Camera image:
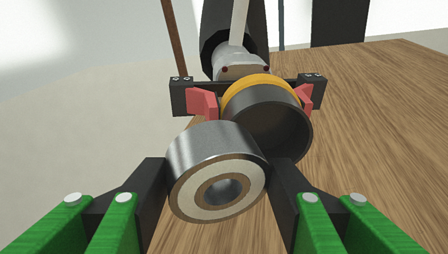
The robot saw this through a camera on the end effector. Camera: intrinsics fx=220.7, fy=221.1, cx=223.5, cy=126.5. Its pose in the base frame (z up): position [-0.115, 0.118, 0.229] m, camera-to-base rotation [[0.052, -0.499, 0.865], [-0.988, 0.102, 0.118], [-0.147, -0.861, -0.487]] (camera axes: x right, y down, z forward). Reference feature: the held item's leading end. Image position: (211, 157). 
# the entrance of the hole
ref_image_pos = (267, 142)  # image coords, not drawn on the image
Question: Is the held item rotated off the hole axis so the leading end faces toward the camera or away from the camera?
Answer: Toward
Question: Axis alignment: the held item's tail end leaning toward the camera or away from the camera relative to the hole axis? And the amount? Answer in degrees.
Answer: Away, 6°
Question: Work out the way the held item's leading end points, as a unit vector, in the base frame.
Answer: [0.94, 0.31, 0.17]
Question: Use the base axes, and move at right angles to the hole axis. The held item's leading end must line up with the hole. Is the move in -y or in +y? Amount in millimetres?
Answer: -y, 29.9 mm
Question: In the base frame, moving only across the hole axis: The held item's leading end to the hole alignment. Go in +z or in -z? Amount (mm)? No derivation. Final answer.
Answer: -z, 5.3 mm
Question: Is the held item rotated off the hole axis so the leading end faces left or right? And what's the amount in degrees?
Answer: Left, 15°
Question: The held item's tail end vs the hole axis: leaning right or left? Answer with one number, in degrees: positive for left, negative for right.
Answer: -15
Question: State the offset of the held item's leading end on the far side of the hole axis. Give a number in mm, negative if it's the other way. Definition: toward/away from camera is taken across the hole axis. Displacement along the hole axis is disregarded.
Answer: -5.1
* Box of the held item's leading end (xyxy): [164, 119, 253, 188]
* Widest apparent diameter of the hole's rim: 85 px
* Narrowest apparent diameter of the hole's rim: 66 px
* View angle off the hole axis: 39°
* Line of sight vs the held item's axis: 46°
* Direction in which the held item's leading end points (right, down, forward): [-0.28, -0.58, 0.76]
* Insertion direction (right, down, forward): [-0.02, -0.54, 0.84]
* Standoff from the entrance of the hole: 13.7 mm
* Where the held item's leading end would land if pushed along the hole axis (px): (212, 141)
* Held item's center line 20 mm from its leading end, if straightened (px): (209, 189)
